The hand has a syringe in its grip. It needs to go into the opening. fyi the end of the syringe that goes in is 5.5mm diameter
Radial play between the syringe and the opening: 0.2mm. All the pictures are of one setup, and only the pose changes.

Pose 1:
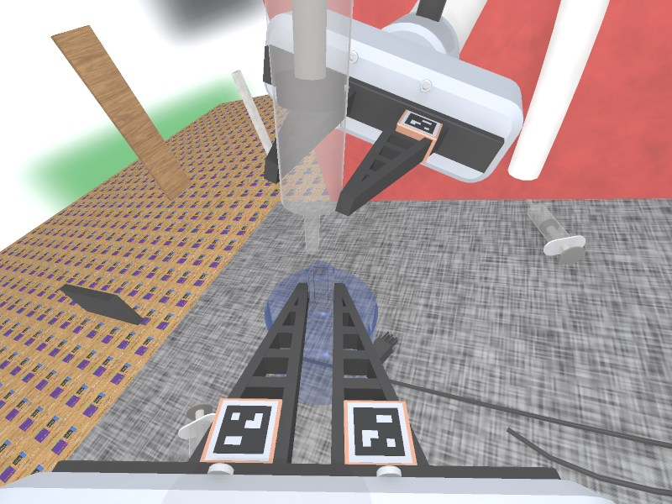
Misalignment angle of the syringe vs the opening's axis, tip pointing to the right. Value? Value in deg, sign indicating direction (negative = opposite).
-1.5
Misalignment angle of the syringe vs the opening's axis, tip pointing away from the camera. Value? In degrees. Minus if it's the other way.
-2.7
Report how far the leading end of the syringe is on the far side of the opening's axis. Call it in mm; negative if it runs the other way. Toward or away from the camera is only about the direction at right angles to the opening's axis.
-0.5
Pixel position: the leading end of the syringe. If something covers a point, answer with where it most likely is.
(312,250)

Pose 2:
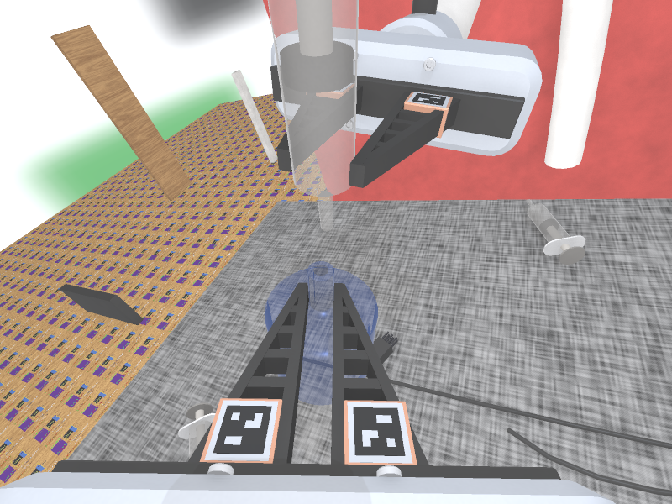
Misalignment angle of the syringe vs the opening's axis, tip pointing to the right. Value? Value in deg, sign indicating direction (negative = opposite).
+2.4
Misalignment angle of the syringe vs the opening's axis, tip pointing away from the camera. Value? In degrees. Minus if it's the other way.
+4.6
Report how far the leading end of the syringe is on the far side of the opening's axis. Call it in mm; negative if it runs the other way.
+5.5
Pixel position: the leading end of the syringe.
(327,227)

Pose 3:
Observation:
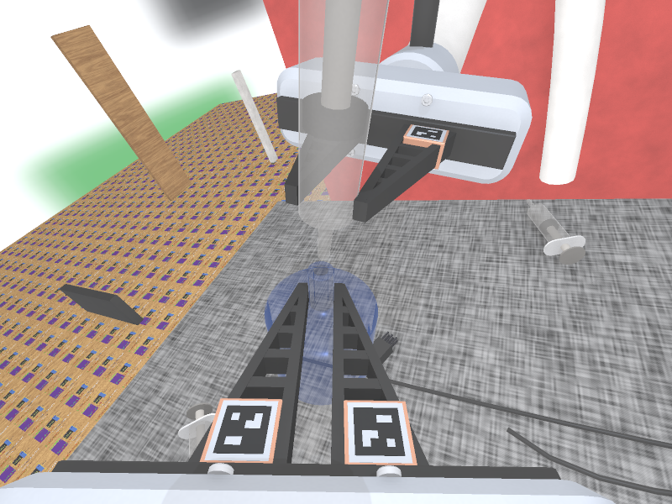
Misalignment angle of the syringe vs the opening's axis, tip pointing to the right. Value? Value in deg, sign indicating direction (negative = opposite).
-3.7
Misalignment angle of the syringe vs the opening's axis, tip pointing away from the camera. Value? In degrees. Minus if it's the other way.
+1.9
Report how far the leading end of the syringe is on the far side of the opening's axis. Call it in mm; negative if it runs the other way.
+3.0
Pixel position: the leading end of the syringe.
(323,255)
